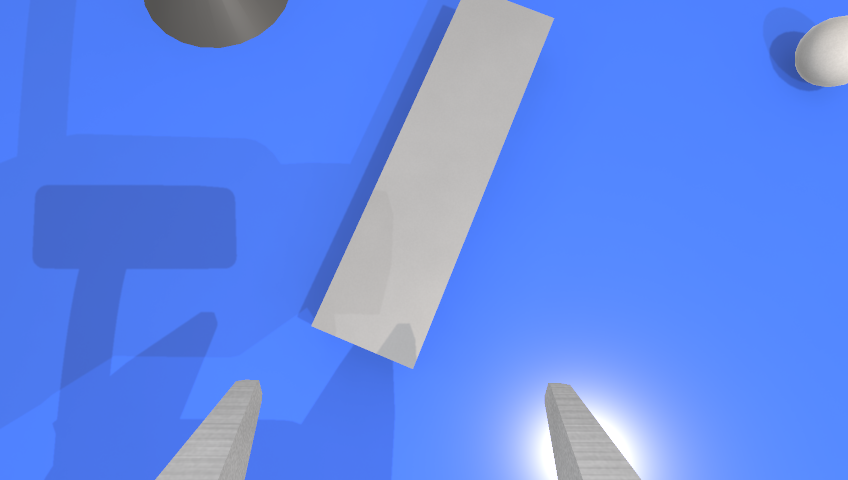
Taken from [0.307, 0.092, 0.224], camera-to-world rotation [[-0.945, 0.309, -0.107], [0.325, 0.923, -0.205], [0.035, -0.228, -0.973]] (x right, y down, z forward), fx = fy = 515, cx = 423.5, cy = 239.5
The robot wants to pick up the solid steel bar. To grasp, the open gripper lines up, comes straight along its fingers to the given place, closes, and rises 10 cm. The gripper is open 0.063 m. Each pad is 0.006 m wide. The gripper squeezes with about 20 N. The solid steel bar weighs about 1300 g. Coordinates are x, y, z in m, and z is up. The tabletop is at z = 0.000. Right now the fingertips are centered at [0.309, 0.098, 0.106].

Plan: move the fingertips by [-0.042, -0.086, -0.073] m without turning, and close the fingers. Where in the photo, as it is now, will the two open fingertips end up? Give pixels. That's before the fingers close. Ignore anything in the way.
[357, 130] and [513, 134]

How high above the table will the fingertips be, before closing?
0.033 m

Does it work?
No

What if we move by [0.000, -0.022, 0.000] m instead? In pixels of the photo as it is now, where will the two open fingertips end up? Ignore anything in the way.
[234, 289] and [509, 294]
